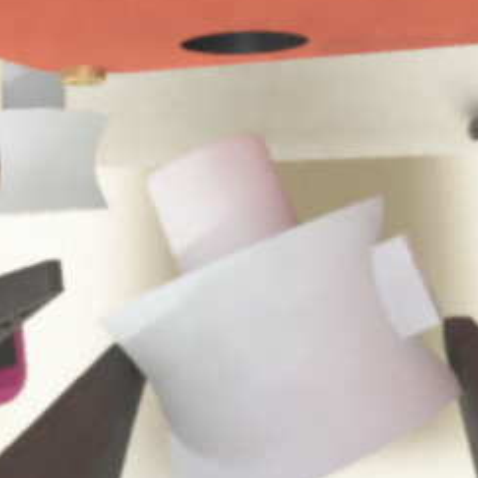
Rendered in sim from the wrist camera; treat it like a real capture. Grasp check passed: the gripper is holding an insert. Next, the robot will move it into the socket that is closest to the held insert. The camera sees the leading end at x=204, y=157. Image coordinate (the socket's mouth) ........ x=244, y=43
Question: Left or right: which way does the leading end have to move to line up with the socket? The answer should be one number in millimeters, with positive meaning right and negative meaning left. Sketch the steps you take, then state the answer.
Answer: Leading end at x=204, y=157, socket at x=244, y=43
Gap along the axis ≈ 13.7 mm
Pushed straight in, it lands at x=201, y=42
Its miss has a component of 43.6 px left
Scale that way ≈ 8.29 px/mm
Offset = 43.6 / 8.29 = 5.3 mm
So: 5.3

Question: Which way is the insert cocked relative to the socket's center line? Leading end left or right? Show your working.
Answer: Leading end at x=204, y=157
30 mm back along its center line: x=303, y=408
If it were straight, that would be at x=211, y=429
The difference has a component of 92.2 px right
At about 9.09 px/mm, that's 92.2 / 9.09 = 10.1 mm
Its rear end leans asin(10.1 / 30) = 20° that way, so its leading end points left
So: Left

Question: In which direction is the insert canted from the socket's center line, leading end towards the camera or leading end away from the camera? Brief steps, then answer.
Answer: If it were straight, the insert would be seen about 86° from end-on
It's seen about 81° from end-on
Its rear end leans 86 - 81 = 5° towards the camera, so its leading end points away from the camera
So: Away
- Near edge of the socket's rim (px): x=245, y=30
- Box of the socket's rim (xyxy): [179, 30, 309, 55]
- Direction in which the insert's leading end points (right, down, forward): [-0.39, -0.89, 0.23]
